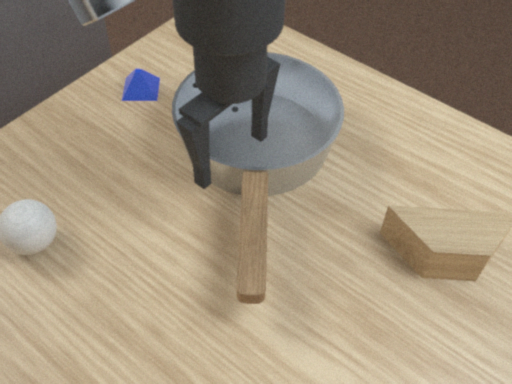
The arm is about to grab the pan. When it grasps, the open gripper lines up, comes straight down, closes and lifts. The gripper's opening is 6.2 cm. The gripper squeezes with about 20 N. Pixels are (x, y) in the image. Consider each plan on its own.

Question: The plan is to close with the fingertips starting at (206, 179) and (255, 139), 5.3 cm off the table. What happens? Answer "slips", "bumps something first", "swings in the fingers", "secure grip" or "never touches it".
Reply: never touches it

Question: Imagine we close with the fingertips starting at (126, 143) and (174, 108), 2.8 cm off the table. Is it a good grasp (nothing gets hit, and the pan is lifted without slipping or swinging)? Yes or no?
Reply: No
